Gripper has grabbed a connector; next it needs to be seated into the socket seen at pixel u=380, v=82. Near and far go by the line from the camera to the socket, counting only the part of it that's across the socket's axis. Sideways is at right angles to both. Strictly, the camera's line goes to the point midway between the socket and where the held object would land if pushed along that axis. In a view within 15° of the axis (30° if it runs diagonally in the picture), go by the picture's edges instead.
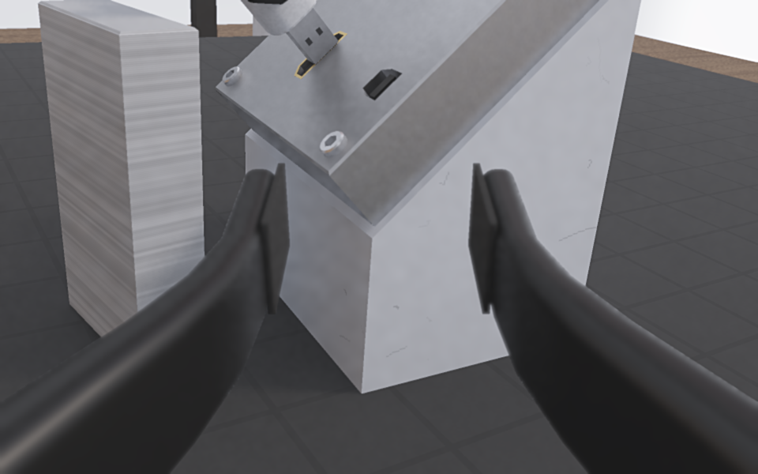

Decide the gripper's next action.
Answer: Swing the connector's rear end 3.7 degrees further from the camera, pivoting on its tip. Shift the connector 6.2 mm to the right and 31.0 mm nearer to the camera. Then push it straight in.
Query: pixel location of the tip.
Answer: x=320, y=49
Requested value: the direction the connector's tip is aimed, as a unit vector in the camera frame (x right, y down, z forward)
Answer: [0.51, 0.55, 0.65]
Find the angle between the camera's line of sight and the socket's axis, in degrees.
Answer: 61.4
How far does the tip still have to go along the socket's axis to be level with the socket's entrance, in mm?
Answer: 0.4 mm
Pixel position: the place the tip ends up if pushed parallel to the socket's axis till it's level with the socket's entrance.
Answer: x=321, y=51
